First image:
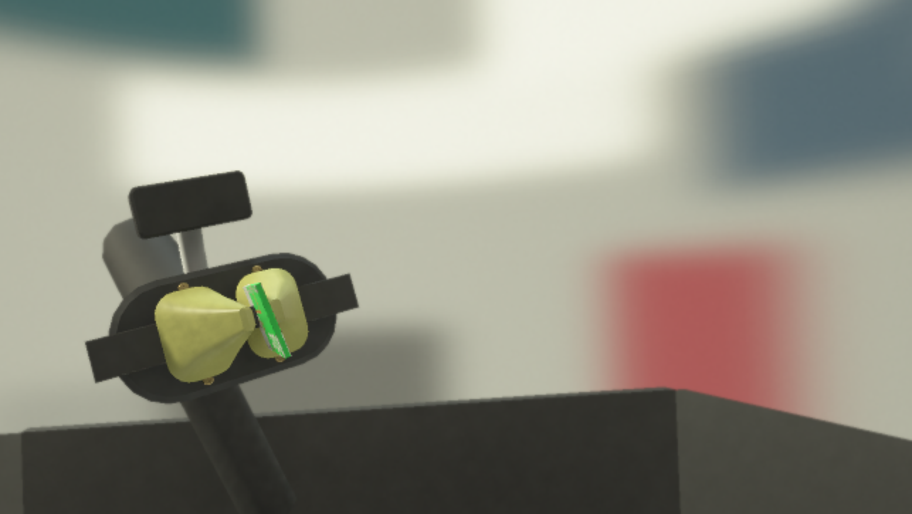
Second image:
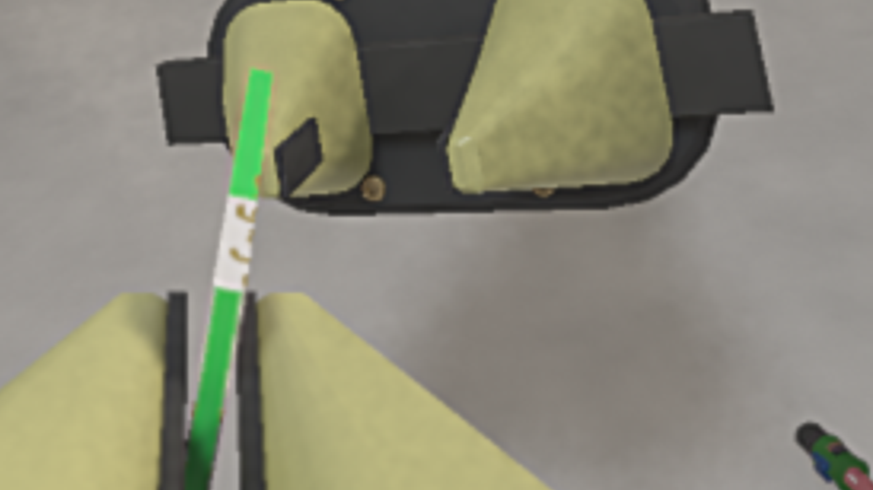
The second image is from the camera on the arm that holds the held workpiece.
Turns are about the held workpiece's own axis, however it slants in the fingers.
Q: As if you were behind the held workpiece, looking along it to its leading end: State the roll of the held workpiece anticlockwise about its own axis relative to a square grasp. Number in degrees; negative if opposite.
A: -8.8

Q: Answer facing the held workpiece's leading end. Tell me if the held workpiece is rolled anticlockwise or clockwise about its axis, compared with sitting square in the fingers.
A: anticlockwise

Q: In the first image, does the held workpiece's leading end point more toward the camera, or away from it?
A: toward

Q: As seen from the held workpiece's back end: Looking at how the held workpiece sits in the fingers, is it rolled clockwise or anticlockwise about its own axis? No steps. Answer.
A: clockwise

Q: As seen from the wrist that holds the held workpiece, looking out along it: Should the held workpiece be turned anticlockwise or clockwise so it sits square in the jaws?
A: anticlockwise
